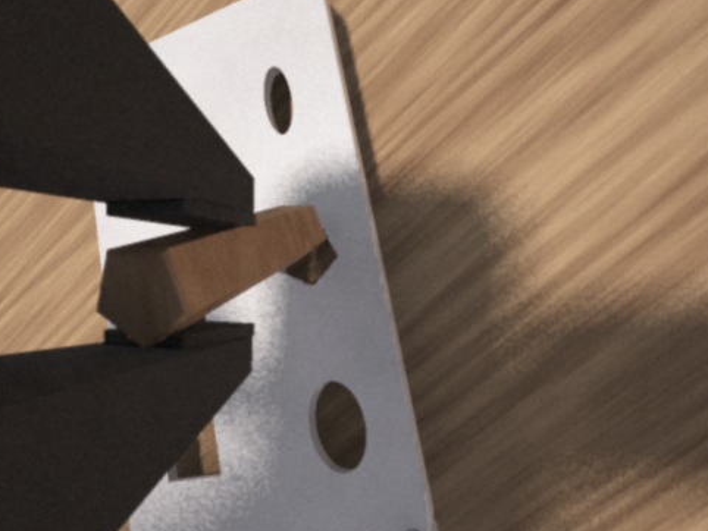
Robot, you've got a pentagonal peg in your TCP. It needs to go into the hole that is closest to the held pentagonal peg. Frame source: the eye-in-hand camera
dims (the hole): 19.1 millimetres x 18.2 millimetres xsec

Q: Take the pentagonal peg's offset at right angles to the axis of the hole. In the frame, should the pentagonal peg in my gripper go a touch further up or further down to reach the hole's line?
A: down
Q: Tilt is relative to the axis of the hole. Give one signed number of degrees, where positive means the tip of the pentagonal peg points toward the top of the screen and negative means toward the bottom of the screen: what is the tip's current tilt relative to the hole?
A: 13.1
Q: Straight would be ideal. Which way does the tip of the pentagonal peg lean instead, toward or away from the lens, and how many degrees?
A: Away from the lens, 12.6°
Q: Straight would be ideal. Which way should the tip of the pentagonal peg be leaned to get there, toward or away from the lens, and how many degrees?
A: Toward the lens, 12.6°
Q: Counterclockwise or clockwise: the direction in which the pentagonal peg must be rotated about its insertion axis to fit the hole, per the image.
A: counterclockwise
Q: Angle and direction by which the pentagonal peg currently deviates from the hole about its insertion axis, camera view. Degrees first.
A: 14.0° clockwise
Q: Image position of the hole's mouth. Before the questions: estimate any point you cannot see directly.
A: [305, 254]
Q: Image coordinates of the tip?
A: [298, 229]
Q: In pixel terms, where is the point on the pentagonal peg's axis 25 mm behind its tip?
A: [269, 241]
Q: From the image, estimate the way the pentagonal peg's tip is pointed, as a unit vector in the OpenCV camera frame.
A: [0.29, -0.18, 0.94]
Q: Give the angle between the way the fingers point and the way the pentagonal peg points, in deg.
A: 12.7
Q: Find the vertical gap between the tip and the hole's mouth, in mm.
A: 7
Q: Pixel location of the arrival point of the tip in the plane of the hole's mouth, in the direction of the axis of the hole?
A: [308, 233]
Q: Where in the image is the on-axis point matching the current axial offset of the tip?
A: [296, 250]
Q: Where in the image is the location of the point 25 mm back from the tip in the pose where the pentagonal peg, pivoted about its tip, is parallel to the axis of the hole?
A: [257, 212]
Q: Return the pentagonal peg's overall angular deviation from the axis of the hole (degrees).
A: 18.1
